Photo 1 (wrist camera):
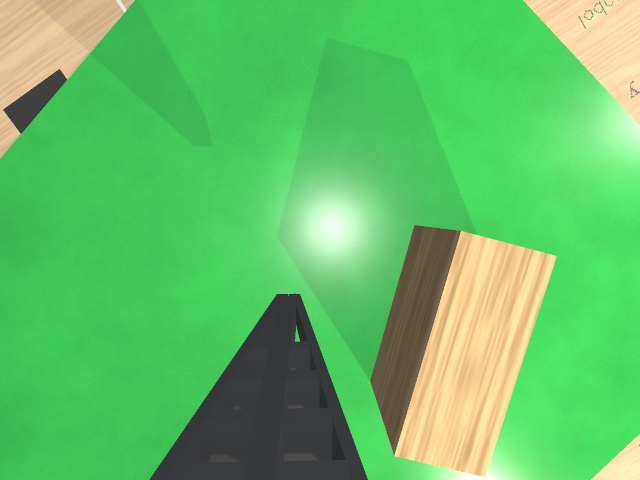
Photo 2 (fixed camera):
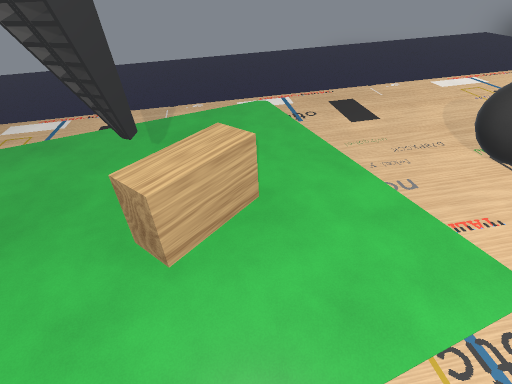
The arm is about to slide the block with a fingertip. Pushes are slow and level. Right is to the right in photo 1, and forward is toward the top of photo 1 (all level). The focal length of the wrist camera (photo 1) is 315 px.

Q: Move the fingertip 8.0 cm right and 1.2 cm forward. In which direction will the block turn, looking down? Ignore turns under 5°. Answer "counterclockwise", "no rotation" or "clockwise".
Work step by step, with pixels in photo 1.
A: The push goes from [288, 304] to [511, 270].
In photo 1, it goes mostly right.
The center of mass is at [444, 331]. Projected to the push's height, it's at [465, 350].
The push's line passes above the center of mass.
Pushing right, above the center of mass, turns it clockwise.
Answer: clockwise
